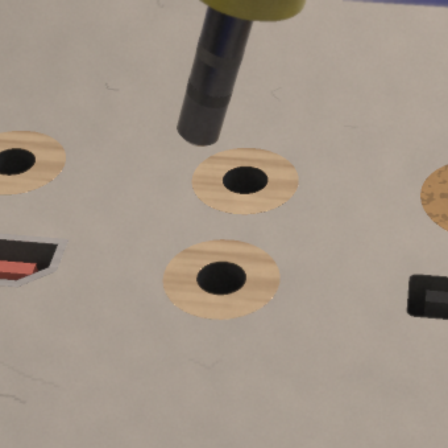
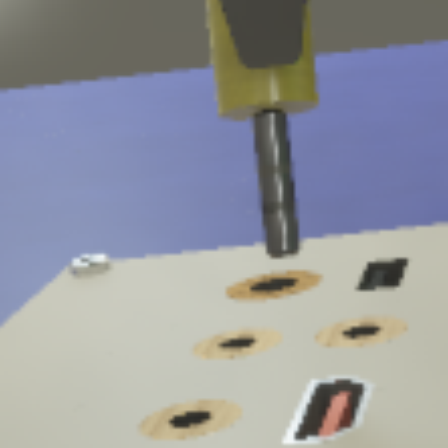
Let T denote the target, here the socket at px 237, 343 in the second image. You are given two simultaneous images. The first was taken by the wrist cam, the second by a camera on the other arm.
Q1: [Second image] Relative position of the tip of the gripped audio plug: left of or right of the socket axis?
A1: Right
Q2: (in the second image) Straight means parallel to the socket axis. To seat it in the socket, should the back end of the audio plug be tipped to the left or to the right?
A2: left
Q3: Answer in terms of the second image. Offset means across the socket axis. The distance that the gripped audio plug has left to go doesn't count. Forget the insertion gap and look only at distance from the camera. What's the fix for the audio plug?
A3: Move it away from the camera.
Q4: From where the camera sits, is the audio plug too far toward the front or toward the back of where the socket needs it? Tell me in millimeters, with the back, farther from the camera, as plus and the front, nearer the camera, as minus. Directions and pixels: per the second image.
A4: -4.2 mm
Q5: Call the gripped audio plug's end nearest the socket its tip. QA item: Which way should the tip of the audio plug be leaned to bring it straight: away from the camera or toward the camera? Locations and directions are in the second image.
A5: The tip should be leaned 16° away from the camera.
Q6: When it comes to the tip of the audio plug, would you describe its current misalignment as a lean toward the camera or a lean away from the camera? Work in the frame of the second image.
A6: Toward
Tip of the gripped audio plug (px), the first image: (196, 136)
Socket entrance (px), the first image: (245, 180)
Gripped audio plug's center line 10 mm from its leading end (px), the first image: (226, 29)
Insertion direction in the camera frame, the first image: [0.00, 0.66, 0.75]
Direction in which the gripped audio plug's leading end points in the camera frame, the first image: [-0.28, 0.61, 0.74]
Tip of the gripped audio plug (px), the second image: (283, 256)
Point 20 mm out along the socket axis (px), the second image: (204, 150)
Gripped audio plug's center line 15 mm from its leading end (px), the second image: (267, 100)
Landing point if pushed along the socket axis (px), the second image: (297, 345)
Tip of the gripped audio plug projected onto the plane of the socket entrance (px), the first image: (203, 226)
